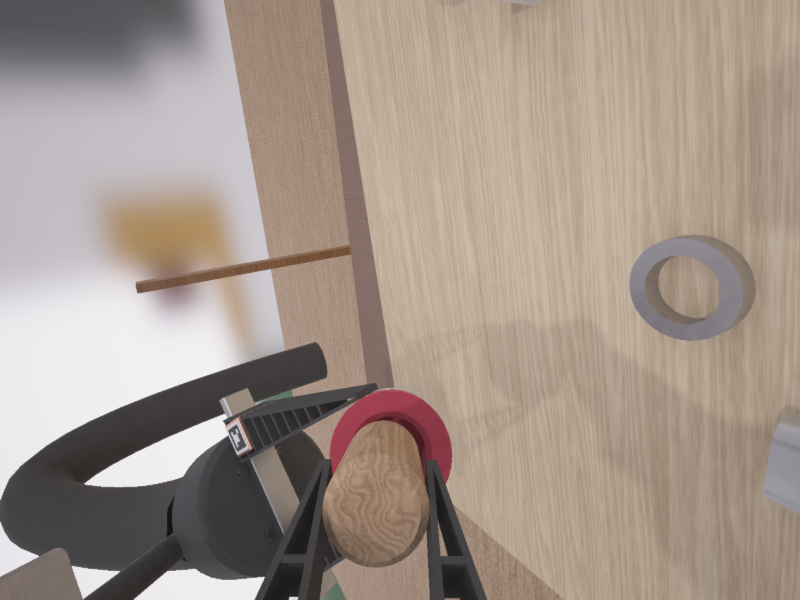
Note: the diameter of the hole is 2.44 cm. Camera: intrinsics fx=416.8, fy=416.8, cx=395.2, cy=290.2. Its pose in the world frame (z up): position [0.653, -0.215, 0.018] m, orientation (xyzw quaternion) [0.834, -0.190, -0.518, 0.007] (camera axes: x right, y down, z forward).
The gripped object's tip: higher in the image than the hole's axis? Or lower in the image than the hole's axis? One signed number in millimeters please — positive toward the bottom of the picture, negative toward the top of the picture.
0

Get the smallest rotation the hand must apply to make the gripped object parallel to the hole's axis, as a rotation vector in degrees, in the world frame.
[-1, 1, 2]

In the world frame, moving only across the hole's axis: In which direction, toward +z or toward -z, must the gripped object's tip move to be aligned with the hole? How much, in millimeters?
-z, 2 mm

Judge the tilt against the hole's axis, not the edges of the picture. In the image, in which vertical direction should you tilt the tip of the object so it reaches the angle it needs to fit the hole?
Down

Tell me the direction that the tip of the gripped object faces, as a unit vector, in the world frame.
[-0.90, 0.04, -0.43]

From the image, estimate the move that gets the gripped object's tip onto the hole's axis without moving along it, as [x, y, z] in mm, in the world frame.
[1.0, -0.6, -2.1]

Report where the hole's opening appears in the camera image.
[390, 454]

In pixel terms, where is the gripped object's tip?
[383, 456]

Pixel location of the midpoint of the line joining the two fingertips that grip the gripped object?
[378, 474]

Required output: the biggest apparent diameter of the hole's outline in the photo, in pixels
75 px

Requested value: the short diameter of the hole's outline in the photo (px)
71 px

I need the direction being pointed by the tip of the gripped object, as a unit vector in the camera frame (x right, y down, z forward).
[0.01, 0.15, 0.99]

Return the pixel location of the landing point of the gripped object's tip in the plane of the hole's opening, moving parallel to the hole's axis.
[383, 454]

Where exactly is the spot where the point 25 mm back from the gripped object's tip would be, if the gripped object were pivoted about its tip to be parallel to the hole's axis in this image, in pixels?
[380, 473]

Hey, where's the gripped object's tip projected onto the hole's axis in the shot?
[390, 455]
